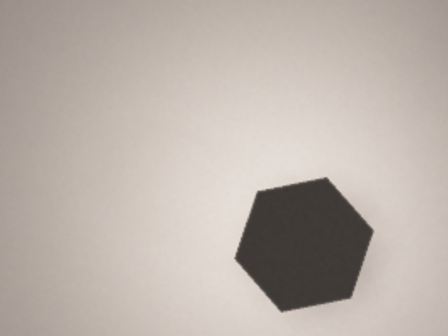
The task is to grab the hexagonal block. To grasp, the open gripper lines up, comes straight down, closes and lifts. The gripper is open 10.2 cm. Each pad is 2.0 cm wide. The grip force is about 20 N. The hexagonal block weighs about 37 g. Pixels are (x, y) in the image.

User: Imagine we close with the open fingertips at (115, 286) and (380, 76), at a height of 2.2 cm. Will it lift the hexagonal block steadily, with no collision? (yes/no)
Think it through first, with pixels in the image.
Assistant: Way in: clear.
The fingers overlap it by 2.0 cm from their tips.
They only catch its edge, so the first finger pushes it aside.
Answer: no
